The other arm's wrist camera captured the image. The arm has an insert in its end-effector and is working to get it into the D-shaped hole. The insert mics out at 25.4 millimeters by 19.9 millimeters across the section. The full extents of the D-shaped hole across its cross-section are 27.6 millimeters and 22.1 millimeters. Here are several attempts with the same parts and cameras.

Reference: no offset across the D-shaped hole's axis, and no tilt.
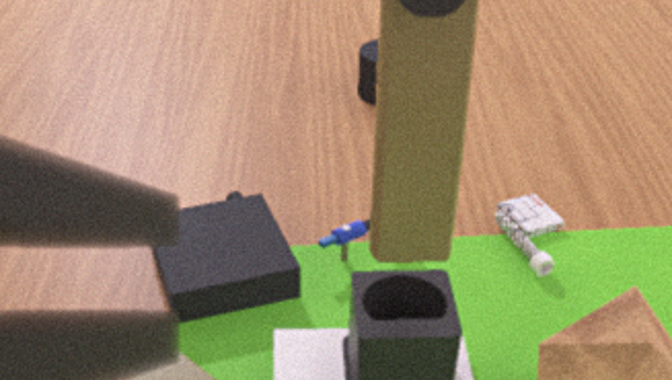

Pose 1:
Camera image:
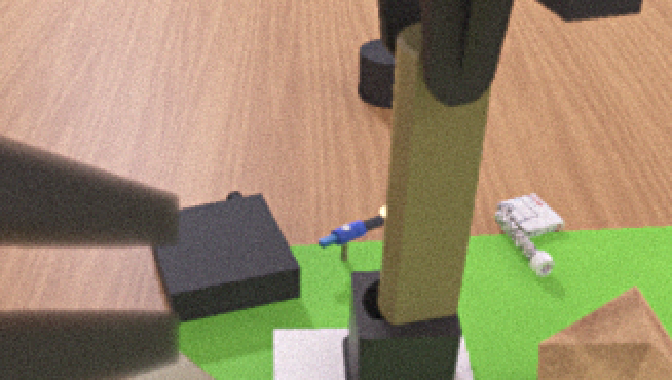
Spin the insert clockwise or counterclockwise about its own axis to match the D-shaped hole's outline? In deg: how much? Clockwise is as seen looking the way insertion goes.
11° clockwise
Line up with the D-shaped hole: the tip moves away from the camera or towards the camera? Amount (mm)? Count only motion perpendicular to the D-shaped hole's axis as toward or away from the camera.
3.3 mm away
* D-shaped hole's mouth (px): (404, 302)
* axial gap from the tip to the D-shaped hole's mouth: 1.5 mm

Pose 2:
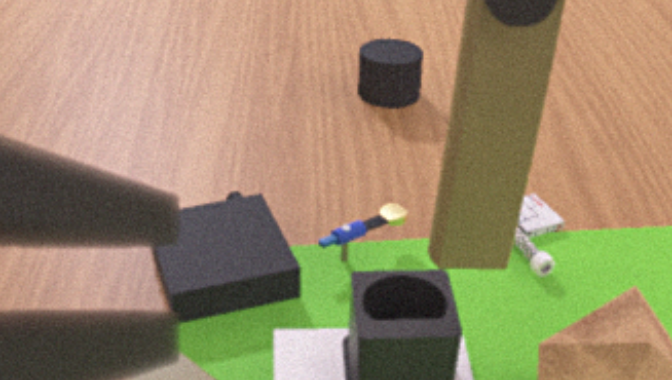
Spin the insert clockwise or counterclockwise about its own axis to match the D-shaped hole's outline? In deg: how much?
0°
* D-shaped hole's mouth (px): (404, 302)
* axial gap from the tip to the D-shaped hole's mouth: 20.4 mm

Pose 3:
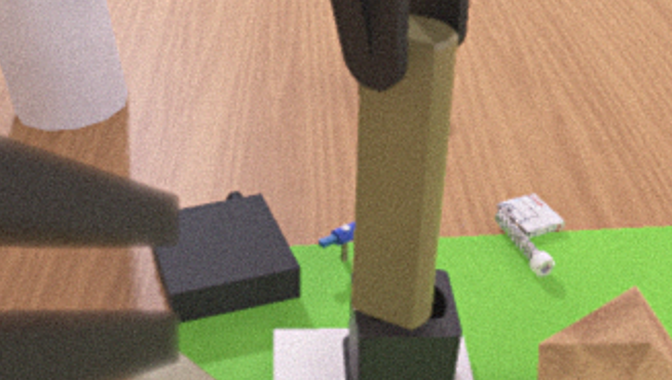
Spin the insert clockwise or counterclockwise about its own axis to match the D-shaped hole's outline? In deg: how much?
32° counterclockwise
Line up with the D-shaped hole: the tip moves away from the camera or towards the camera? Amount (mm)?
4.7 mm away
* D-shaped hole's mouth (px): (404, 302)
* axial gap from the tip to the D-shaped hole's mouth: 0.6 mm

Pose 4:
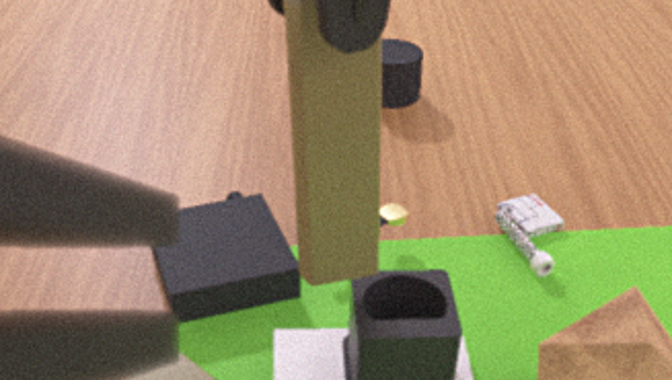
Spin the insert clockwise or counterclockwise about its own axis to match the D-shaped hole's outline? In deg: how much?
12° clockwise
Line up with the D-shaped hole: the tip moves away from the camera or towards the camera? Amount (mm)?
2.8 mm towards
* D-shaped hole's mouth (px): (404, 302)
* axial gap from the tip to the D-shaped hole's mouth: 9.5 mm

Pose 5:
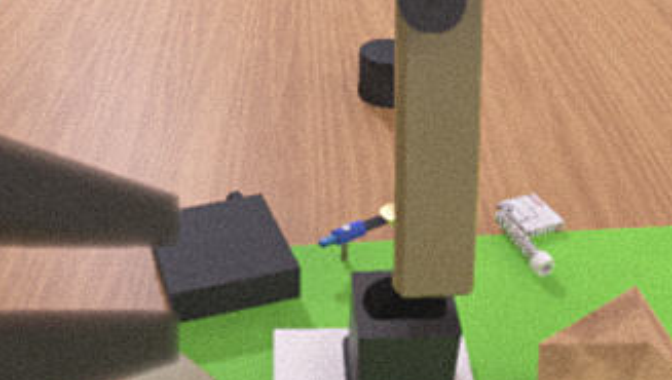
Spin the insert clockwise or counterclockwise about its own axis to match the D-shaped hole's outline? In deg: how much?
0°
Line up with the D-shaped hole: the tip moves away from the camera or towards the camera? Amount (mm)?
2.5 mm away
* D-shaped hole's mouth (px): (404, 302)
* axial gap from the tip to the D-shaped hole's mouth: 8.7 mm

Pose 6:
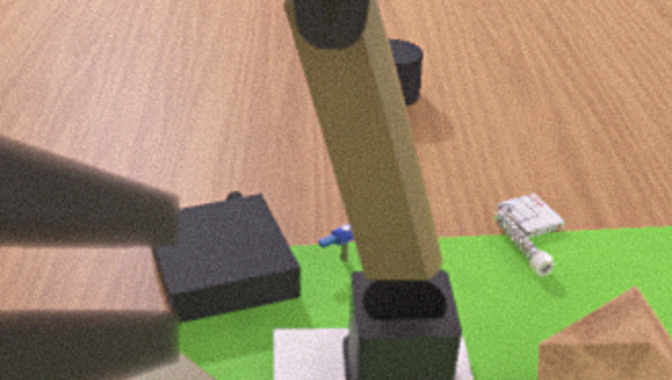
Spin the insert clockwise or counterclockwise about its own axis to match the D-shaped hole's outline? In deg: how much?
25° counterclockwise
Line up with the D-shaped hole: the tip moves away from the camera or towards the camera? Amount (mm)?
3.2 mm towards
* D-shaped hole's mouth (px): (404, 302)
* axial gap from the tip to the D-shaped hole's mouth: 10.6 mm

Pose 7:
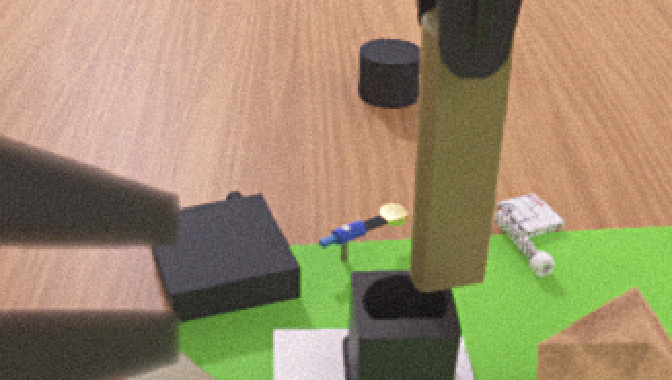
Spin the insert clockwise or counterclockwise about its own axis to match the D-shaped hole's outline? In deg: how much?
8° clockwise
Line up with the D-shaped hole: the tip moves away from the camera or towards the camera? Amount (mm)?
14.9 mm towards
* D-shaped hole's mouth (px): (404, 302)
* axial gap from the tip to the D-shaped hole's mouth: 0.9 mm
